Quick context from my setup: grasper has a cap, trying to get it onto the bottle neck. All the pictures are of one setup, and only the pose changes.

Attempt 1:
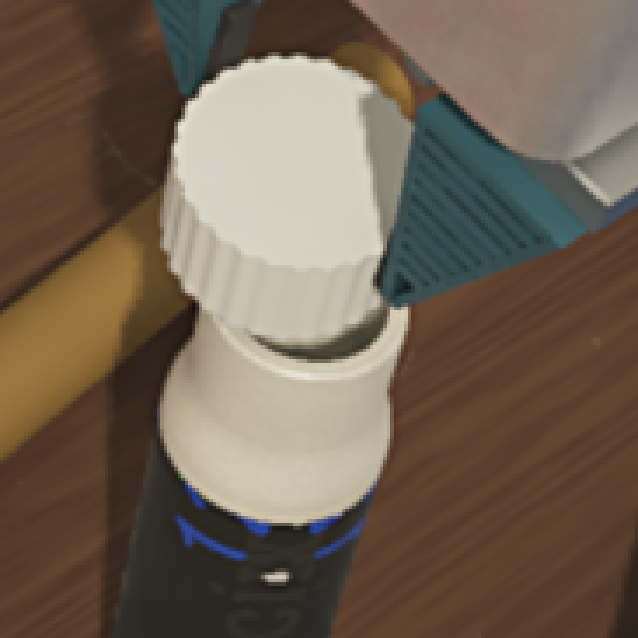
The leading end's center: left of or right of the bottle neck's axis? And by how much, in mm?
left, 5.5 mm
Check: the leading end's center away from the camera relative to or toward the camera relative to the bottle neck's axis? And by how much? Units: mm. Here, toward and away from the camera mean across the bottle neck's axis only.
away, 3.4 mm
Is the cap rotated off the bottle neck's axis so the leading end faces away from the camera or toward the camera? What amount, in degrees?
away, 8.8 degrees
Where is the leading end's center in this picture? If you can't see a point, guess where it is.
(281, 231)
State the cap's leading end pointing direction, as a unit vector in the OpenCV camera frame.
[-0.09, 0.63, 0.77]
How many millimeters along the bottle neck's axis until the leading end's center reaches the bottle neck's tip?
7.1 mm

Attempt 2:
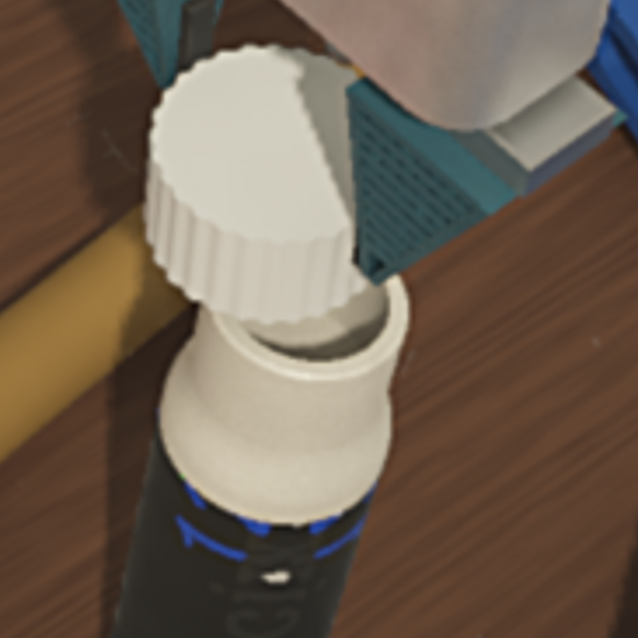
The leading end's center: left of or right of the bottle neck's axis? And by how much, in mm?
left, 7.8 mm
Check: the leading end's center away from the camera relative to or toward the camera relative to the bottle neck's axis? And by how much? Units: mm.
away, 5.5 mm
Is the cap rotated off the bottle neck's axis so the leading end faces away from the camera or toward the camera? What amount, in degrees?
away, 4.6 degrees
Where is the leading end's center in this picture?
(265, 222)
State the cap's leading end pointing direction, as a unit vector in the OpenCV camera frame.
[-0.04, 0.69, 0.72]
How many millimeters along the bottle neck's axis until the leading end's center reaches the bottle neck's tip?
5.8 mm

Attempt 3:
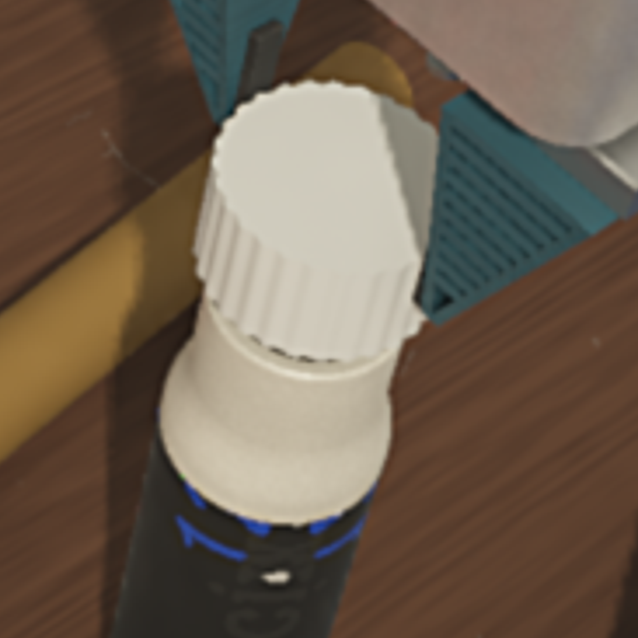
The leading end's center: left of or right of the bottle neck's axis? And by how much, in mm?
0.0 mm
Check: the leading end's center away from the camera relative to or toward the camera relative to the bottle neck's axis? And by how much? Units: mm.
0.0 mm
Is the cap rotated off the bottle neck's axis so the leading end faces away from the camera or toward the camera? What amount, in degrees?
0.0 degrees
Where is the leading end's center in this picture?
(316, 262)
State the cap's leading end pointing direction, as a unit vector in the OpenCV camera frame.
[-0.12, 0.73, 0.67]
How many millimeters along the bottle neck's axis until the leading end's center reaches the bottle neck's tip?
6.8 mm

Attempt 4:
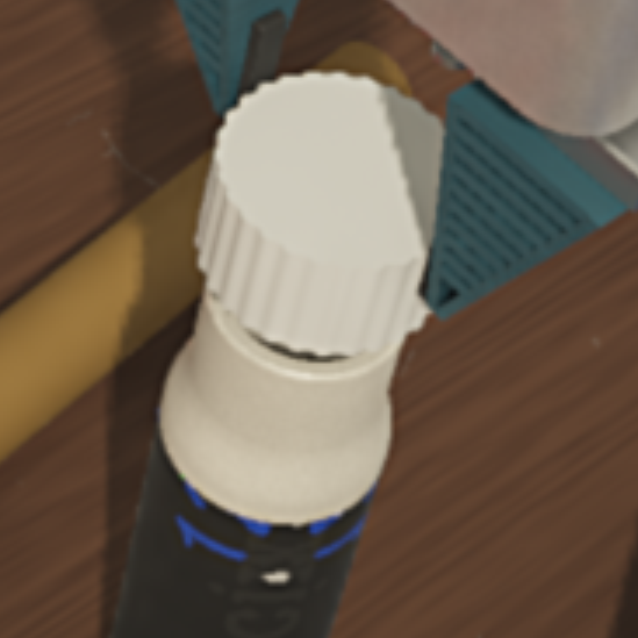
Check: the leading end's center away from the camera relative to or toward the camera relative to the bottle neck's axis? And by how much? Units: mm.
toward, 2.2 mm
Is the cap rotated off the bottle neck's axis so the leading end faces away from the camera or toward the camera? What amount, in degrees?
away, 0.7 degrees
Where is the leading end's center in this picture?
(319, 254)
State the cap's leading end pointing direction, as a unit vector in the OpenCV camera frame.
[-0.12, 0.72, 0.68]
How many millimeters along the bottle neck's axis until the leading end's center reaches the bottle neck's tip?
11.0 mm

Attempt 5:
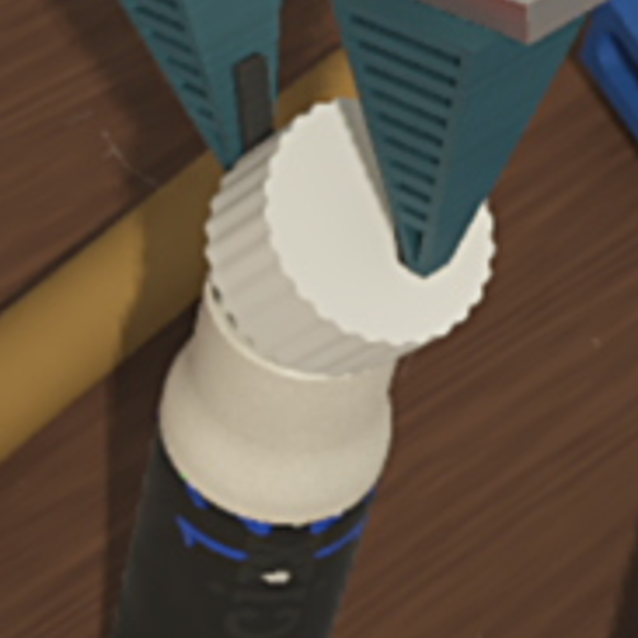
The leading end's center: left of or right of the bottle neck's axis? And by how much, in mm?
0.0 mm
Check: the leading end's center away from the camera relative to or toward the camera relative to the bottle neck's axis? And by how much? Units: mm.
0.0 mm
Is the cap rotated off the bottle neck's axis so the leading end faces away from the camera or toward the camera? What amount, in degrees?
away, 17.1 degrees
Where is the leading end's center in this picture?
(318, 256)
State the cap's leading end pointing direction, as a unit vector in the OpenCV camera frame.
[-0.39, 0.39, 0.84]
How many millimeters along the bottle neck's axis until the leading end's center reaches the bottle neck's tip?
8.2 mm

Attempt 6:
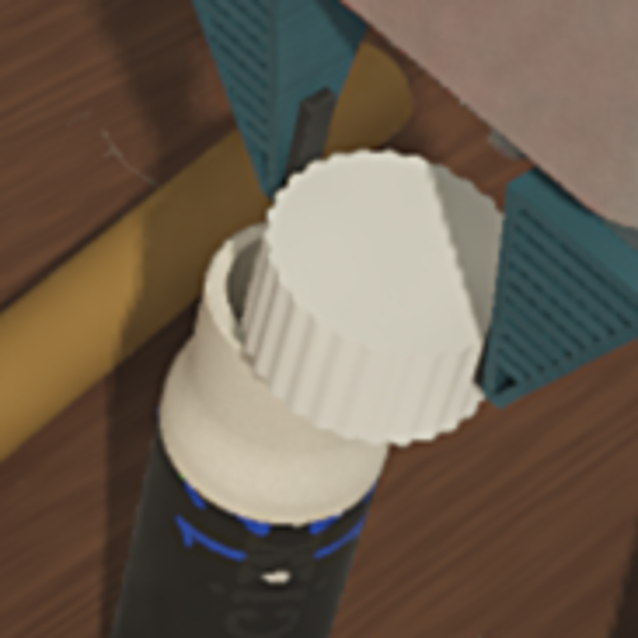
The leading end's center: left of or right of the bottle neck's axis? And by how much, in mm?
right, 9.1 mm
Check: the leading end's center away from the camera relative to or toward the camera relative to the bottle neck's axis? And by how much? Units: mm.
toward, 13.0 mm
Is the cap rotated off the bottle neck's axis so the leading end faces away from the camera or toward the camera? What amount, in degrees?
toward, 0.6 degrees
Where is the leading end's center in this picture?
(368, 338)
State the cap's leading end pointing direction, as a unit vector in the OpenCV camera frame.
[-0.14, 0.74, 0.66]
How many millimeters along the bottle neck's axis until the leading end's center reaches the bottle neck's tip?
10.4 mm

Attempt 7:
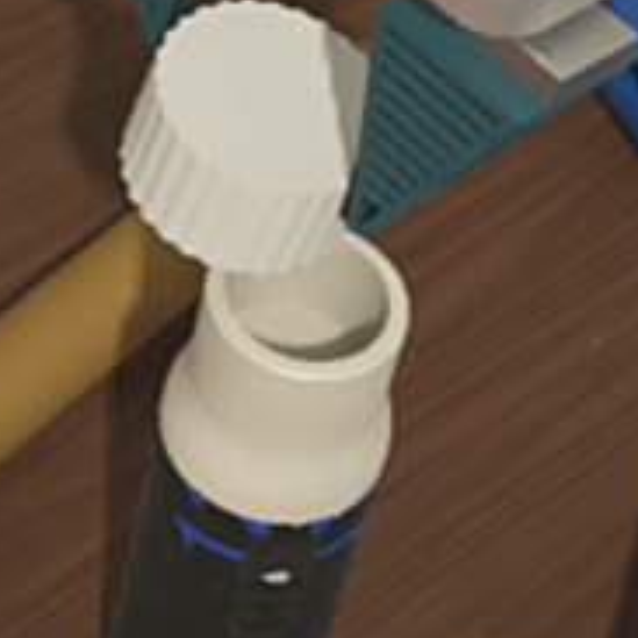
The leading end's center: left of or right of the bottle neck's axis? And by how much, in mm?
left, 13.2 mm
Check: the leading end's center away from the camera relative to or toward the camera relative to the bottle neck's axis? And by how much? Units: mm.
away, 11.7 mm
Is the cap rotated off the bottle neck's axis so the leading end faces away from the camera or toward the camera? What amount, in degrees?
away, 2.0 degrees
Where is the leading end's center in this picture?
(236, 174)
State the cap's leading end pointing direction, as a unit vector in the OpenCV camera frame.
[-0.25, 0.67, 0.70]
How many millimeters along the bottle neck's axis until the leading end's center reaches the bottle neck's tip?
6.9 mm

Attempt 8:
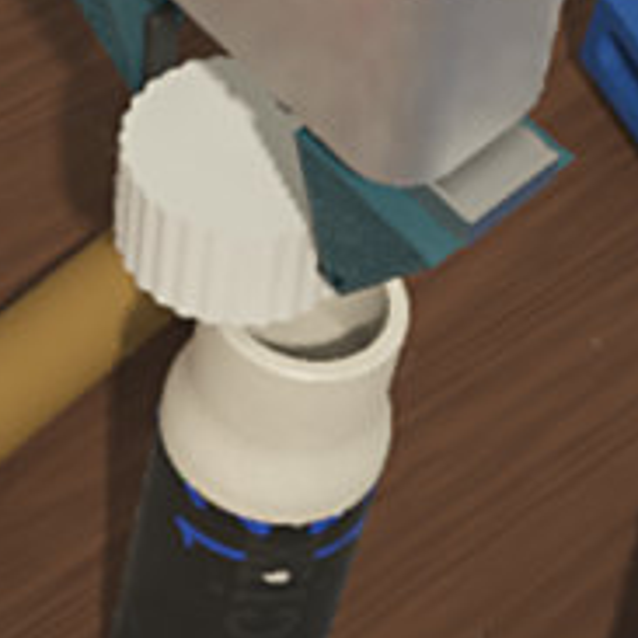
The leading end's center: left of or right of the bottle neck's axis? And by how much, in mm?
left, 11.6 mm
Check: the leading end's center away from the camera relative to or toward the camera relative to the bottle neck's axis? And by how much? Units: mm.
away, 5.5 mm
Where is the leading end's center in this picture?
(234, 232)
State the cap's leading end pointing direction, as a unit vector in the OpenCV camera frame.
[-0.05, 0.75, 0.66]
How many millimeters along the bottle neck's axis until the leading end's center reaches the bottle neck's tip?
2.4 mm
